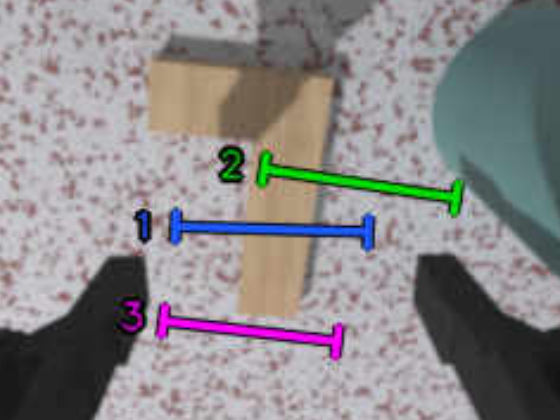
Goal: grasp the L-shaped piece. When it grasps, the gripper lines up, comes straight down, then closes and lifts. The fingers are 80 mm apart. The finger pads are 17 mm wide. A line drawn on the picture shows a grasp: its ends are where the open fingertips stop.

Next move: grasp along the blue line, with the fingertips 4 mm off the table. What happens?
It's held firmly, and lifts cleanly.
